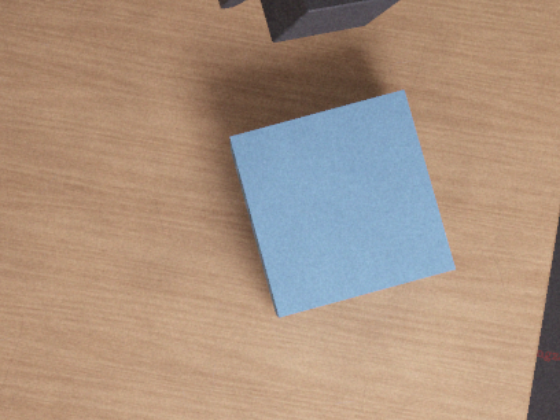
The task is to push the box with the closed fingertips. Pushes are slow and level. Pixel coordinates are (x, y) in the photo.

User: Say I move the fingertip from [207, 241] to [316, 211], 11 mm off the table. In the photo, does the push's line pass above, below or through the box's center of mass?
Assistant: Through it

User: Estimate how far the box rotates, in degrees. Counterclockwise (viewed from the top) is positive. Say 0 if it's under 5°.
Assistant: 0
